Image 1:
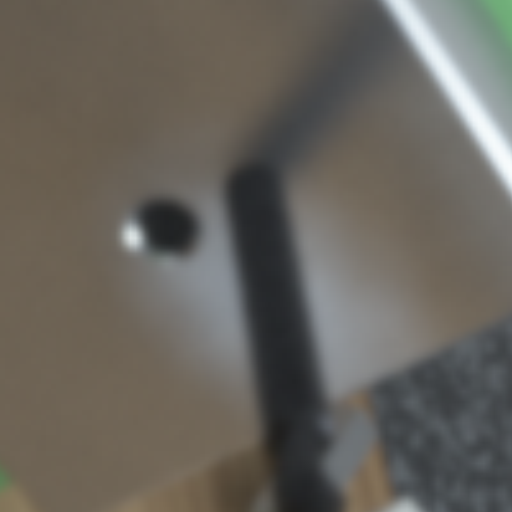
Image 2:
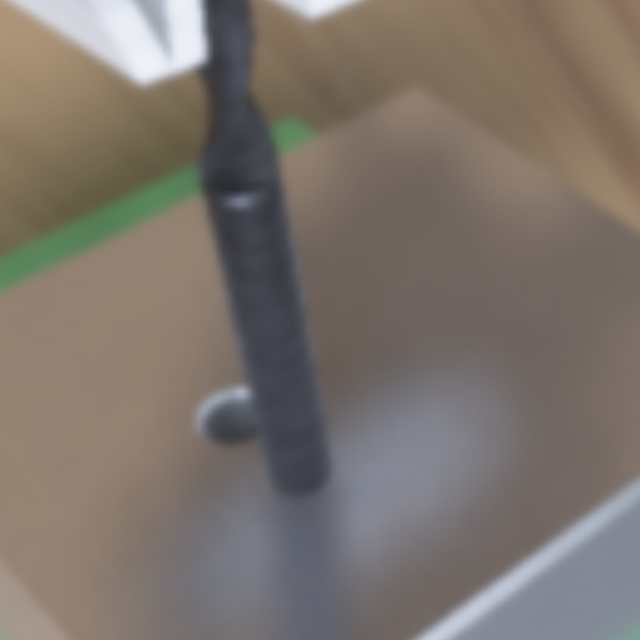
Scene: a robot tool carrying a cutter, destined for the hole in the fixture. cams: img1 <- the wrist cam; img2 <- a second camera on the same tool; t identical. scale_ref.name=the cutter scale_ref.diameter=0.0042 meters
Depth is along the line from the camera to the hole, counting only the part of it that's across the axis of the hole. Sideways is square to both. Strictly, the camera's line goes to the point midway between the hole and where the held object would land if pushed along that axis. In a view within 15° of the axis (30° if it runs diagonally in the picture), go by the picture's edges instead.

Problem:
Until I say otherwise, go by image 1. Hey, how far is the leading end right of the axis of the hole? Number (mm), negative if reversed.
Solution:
+4.7
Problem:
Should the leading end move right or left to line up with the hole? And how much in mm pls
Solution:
4.7 mm left
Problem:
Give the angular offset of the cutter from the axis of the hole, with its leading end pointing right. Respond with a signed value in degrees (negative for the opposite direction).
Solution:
-12
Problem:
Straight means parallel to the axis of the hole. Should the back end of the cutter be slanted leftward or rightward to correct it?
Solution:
It should be slanted leftward.
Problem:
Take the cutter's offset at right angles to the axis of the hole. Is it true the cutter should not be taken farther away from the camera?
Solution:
No
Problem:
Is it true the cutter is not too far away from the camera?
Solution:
Yes
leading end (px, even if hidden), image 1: (253, 187)
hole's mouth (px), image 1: (165, 230)
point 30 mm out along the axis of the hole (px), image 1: (83, 488)
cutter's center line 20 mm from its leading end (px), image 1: (284, 355)
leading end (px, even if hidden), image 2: (300, 470)
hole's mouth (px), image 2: (236, 416)
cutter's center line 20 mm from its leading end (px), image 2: (261, 276)
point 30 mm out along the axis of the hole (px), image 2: (178, 31)
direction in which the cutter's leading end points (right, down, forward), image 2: [-0.03, 0.70, 0.71]
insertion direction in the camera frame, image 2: [-0.02, 0.84, 0.55]
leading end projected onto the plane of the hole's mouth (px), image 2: (301, 476)
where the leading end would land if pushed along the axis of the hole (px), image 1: (254, 184)
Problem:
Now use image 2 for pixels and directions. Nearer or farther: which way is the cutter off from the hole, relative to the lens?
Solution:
Nearer
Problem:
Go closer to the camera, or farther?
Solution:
Farther.
